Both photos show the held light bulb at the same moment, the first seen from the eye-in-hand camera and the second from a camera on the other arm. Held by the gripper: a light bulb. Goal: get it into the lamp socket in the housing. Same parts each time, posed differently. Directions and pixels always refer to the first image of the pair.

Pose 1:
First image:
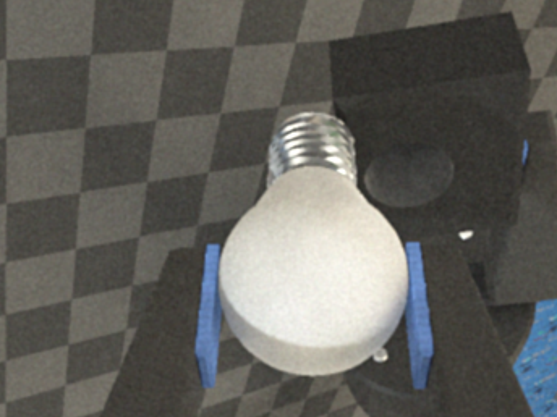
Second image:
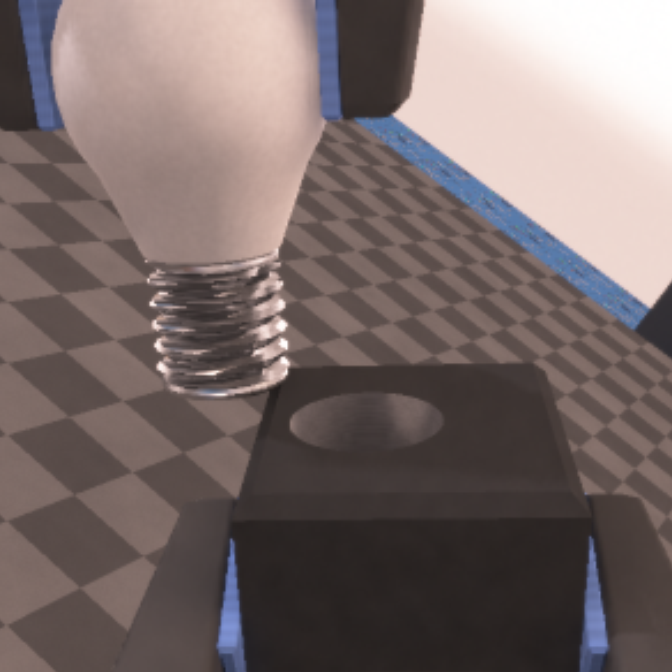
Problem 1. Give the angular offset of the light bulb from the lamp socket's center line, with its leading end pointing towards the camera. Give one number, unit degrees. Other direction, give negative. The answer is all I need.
-2
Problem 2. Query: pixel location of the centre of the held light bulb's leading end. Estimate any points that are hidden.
(311, 143)
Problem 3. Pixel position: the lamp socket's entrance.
(409, 176)
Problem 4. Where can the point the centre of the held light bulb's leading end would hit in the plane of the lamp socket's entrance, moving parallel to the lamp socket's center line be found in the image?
(311, 141)

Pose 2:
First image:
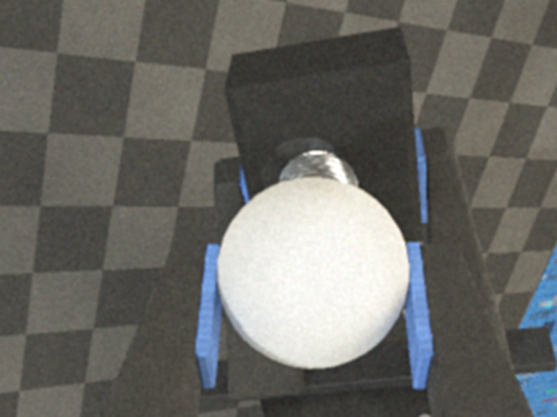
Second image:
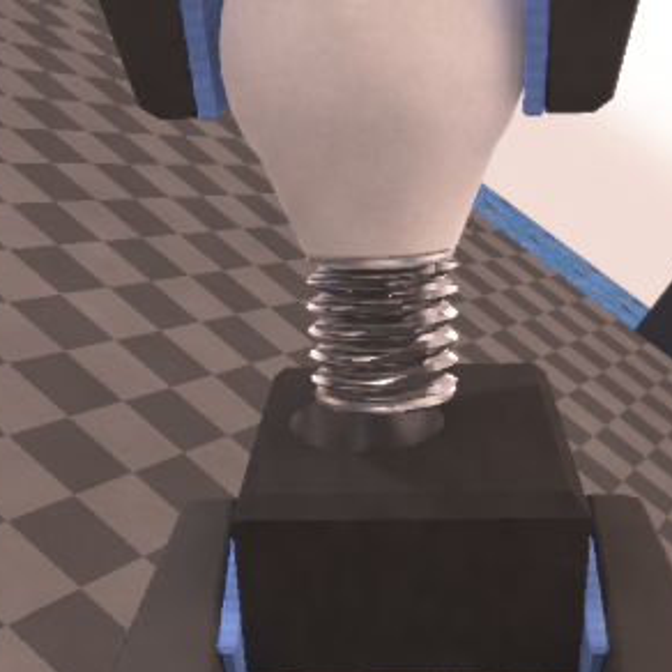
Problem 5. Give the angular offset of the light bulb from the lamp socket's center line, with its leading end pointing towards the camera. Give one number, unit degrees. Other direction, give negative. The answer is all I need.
-7
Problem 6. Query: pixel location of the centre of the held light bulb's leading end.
(317, 187)
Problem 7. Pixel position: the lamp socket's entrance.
(305, 176)
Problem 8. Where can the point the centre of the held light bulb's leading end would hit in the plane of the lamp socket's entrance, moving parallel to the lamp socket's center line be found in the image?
(317, 179)

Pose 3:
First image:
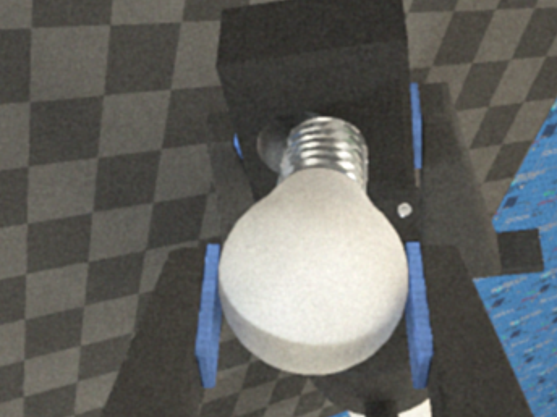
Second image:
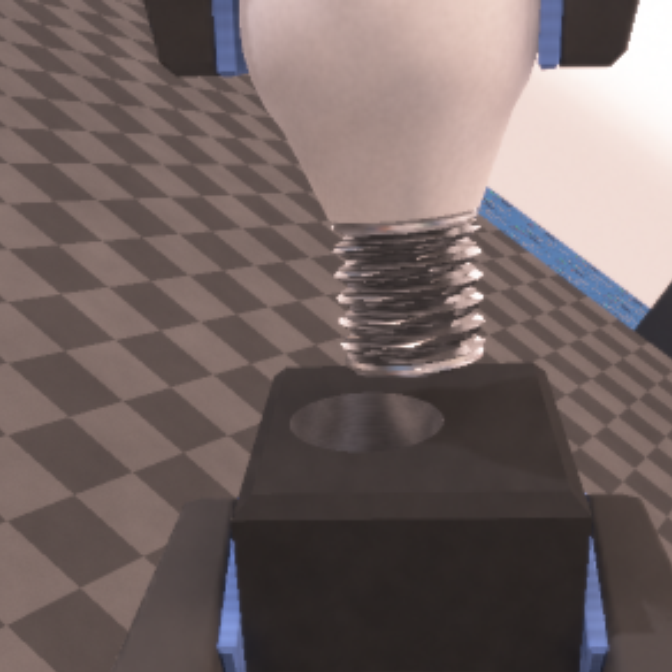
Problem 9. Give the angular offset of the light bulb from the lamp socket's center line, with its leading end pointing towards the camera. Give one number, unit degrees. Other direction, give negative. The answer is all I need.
-6
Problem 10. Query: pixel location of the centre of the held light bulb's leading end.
(325, 149)
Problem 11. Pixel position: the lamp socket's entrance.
(300, 145)
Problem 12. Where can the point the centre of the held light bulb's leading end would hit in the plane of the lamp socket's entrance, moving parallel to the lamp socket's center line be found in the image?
(325, 129)

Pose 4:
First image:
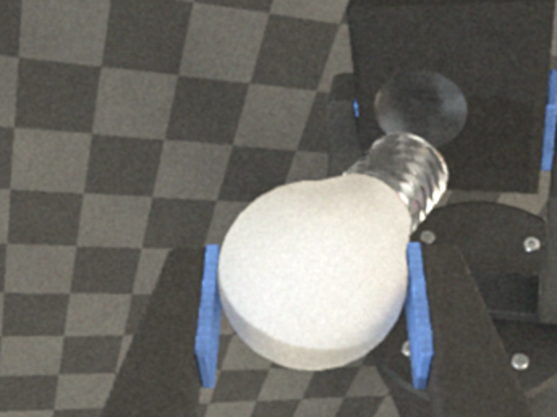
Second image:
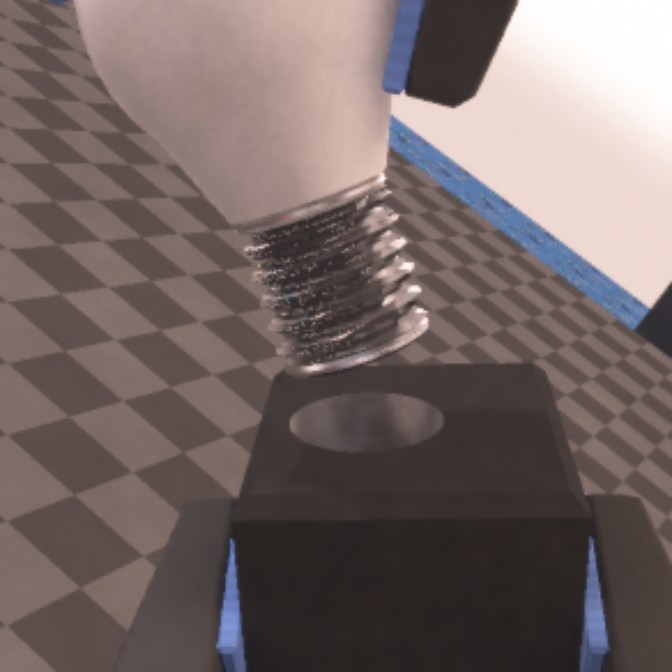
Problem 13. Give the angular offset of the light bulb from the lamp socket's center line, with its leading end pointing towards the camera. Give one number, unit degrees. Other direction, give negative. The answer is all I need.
0
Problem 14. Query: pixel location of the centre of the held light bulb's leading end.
(409, 168)
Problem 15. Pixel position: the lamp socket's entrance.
(420, 110)
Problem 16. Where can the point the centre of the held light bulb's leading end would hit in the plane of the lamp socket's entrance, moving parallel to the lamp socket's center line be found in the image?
(418, 136)
